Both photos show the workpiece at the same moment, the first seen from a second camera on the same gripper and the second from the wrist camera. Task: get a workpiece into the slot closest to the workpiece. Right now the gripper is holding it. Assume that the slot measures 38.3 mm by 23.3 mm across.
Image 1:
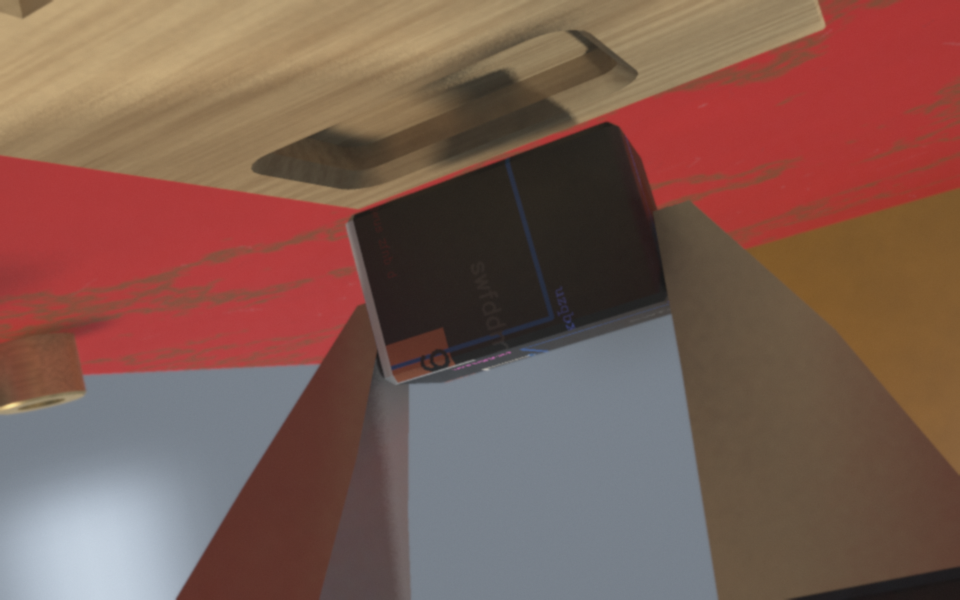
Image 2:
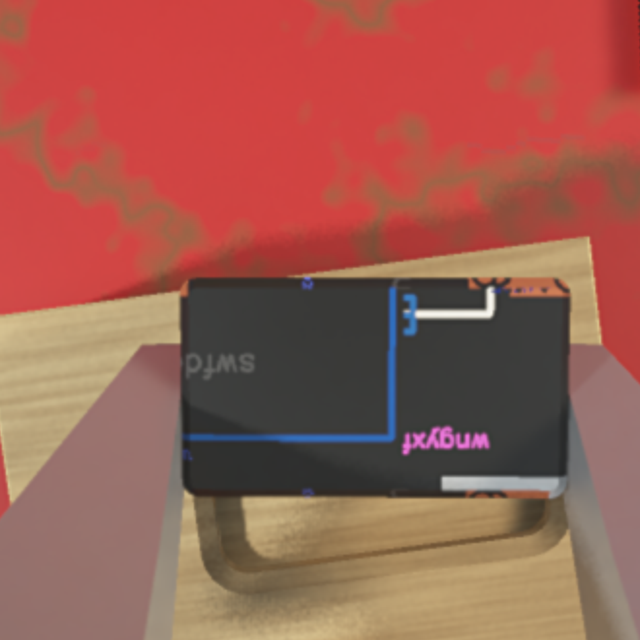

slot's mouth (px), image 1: (447, 122)
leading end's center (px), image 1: (496, 184)
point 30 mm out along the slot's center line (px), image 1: (513, 371)
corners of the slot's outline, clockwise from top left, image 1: (256, 165), (562, 33), (628, 82), (365, 186)
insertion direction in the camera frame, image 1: [-0.26, -0.96, 0.11]
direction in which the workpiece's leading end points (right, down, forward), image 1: [-0.26, -0.95, 0.16]
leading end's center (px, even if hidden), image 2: (368, 370)
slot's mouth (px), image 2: (376, 456)
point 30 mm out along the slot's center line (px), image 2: (396, 493)
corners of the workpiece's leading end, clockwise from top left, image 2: (212, 285), (525, 285), (521, 454), (214, 454)
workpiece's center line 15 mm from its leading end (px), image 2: (372, 383)
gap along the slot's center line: 6.5 mm
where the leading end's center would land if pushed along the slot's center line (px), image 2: (365, 368)
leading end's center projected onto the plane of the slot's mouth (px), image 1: (482, 135)

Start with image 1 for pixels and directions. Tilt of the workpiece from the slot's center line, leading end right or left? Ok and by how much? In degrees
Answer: left, 1°

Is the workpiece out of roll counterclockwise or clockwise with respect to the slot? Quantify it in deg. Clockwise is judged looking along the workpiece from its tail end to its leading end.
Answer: clockwise, 8°

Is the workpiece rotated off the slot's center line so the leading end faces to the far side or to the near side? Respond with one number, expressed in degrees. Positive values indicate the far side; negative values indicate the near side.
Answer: 3

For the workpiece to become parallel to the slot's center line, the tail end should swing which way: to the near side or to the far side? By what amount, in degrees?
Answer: far side, 3°

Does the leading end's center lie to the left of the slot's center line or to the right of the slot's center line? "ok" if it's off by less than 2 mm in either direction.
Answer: right

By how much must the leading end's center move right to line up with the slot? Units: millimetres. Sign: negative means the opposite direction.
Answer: -3.8

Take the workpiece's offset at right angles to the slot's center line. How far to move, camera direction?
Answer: 9.3 mm toward the camera.

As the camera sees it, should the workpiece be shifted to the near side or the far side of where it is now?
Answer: the near side

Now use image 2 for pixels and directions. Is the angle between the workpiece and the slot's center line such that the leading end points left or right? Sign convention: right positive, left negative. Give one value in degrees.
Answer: 1
